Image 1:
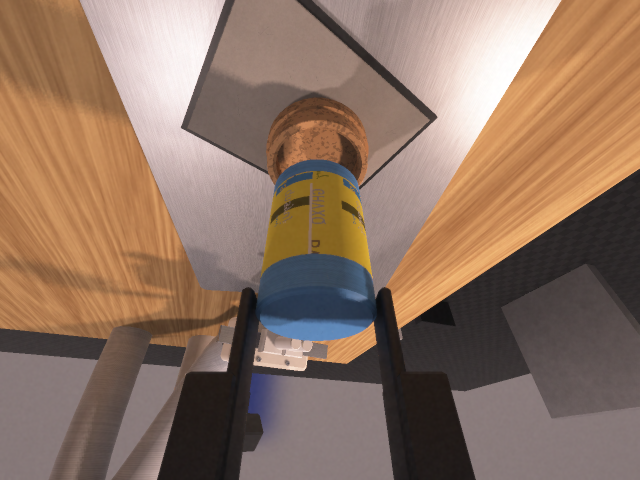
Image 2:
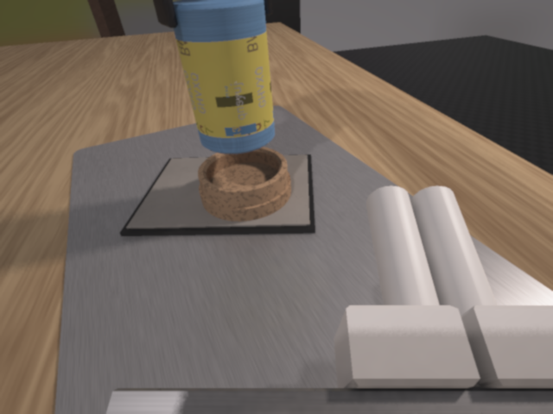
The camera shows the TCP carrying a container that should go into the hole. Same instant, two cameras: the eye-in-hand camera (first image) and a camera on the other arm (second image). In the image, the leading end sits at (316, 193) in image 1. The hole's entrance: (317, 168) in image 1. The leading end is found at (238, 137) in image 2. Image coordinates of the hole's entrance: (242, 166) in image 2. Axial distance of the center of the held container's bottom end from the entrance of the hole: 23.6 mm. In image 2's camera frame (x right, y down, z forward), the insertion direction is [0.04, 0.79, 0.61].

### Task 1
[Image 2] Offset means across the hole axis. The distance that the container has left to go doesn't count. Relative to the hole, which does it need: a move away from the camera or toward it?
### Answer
away
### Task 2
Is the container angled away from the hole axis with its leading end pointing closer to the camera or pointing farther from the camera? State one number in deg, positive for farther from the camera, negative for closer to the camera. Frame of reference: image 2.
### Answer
0
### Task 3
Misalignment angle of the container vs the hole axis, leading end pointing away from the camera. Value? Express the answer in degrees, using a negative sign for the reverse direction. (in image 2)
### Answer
0
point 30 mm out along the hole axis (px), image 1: (317, 199)
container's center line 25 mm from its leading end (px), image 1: (316, 223)
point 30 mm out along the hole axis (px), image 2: (236, 128)
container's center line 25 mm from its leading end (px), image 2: (232, 102)
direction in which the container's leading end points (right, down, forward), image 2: [0.05, 0.80, 0.60]
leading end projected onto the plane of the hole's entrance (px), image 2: (243, 166)
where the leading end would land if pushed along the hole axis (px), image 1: (316, 170)
